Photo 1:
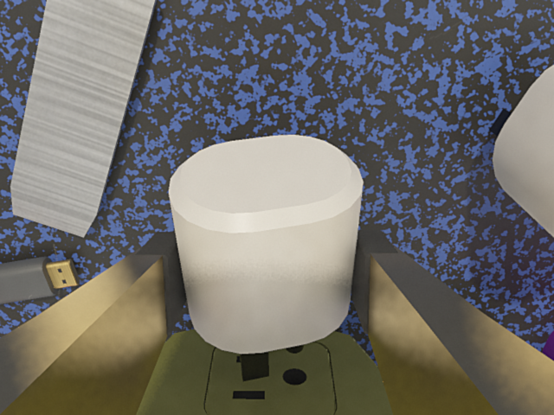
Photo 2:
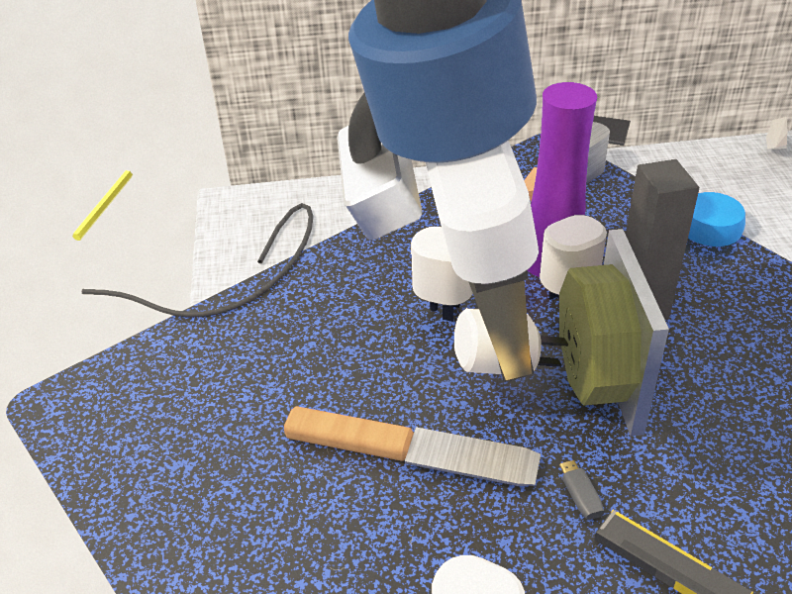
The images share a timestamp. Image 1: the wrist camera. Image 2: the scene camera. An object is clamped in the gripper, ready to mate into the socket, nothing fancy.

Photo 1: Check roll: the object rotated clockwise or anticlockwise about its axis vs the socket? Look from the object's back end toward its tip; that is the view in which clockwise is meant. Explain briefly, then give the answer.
Across its tip, its midline runs from (238, 357) to (303, 345)
Matched to the socket, that would run from (237, 351) to (304, 351)
So it's rolled about 13° anticlockwise
So: anticlockwise

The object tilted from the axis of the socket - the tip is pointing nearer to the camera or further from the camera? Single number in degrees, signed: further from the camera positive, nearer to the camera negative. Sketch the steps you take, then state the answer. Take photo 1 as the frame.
If it were straight, the object would be seen about 51° from end-on
It's seen about 37° from end-on
Its back end leans 51 - 37 = 14° nearer to the camera, so its tip points further from the camera
So: 14

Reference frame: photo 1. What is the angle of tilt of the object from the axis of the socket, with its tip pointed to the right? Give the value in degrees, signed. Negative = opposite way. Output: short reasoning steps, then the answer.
Tip at (271, 351)
50 mm back along its center line: (266, 186)
If it were straight, that would be at (272, 157)
The difference has a component of 5.5 px to the left
At about 5.07 px/mm, that's 5.5 / 5.07 = 1.1 mm
Its back end leans asin(1.1 / 50) = 1° that way, so its tip points to the right
So: 1
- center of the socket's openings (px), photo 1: (270, 376)
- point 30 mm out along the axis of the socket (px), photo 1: (271, 271)
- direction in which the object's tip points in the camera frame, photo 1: [0.01, 0.78, 0.62]
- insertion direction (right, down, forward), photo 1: [-0.01, 0.91, 0.41]
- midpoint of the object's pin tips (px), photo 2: (560, 347)
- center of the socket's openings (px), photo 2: (571, 343)
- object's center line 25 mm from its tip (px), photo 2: (515, 343)
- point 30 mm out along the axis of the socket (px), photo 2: (515, 348)
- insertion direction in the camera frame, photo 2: [1.00, -0.09, 0.05]
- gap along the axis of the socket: 5.8 mm
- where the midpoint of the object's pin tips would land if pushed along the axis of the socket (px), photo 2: (571, 346)
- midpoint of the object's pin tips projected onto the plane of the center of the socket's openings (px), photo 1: (270, 370)

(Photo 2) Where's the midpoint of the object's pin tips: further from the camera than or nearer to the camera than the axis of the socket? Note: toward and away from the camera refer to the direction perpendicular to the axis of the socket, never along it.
further

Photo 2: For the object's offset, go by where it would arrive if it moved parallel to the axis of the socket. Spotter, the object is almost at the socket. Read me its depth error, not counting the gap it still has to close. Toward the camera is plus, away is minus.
-1.6 mm
